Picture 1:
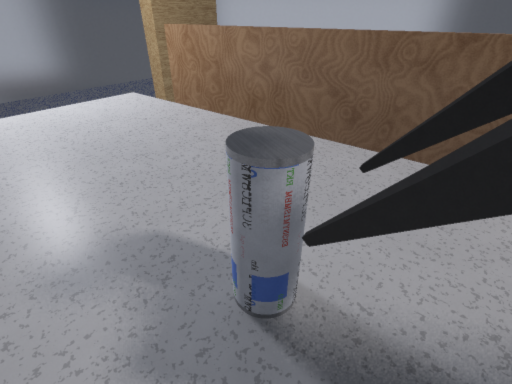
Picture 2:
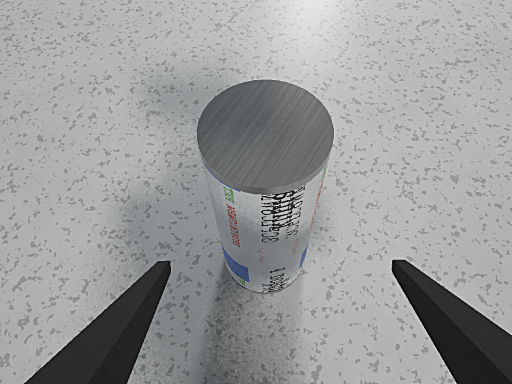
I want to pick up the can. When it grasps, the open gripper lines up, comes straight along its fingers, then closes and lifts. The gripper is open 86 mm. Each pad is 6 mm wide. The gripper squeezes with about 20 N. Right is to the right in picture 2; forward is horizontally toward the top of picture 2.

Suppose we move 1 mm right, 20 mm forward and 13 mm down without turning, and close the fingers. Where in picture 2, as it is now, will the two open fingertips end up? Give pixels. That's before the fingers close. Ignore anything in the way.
(183, 232) and (377, 231)

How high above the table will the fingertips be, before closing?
93 mm

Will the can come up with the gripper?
No

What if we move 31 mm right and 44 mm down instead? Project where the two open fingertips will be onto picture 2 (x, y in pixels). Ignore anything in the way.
(251, 296) and (430, 296)

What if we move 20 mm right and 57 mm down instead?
(232, 303) and (401, 303)

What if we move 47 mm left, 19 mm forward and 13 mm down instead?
(75, 236) and (268, 234)

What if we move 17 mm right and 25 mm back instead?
(210, 331) and (451, 330)

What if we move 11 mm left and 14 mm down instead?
(151, 277) and (356, 276)

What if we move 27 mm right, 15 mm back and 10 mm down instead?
(239, 309) and (460, 309)

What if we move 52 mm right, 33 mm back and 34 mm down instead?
(302, 368) and (508, 368)

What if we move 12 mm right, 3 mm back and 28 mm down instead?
(210, 294) and (404, 293)
